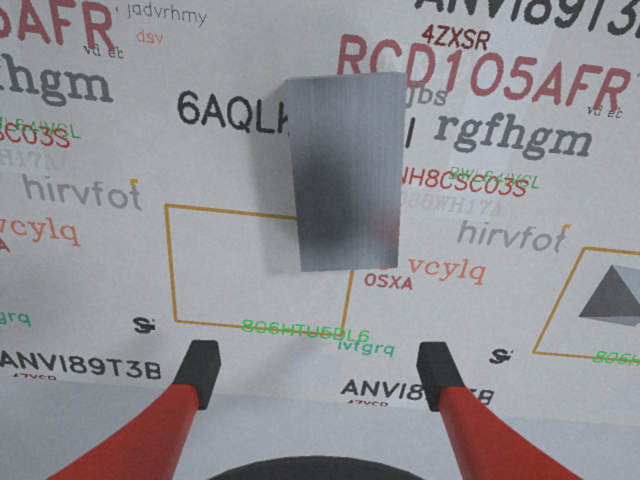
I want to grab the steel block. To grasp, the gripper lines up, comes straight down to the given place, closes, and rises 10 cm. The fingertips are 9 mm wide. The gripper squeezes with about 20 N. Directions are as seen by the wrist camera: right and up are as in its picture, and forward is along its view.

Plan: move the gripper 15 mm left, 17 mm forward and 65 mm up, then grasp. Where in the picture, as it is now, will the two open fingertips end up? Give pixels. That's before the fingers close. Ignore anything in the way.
(193, 170) and (367, 171)

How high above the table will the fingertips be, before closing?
7 mm

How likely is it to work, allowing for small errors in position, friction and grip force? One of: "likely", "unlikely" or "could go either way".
unlikely

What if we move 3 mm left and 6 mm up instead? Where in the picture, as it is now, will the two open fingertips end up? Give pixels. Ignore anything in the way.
(211, 334) and (408, 335)
